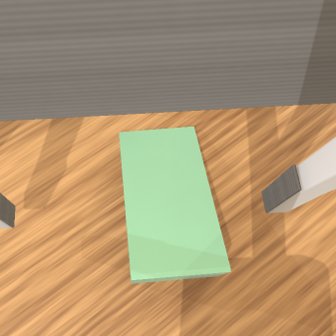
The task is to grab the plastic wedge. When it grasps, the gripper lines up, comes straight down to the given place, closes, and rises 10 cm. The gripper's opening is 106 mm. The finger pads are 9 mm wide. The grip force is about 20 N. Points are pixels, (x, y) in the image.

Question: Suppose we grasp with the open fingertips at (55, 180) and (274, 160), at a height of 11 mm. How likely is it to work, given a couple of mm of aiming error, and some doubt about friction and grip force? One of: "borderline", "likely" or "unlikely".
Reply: borderline
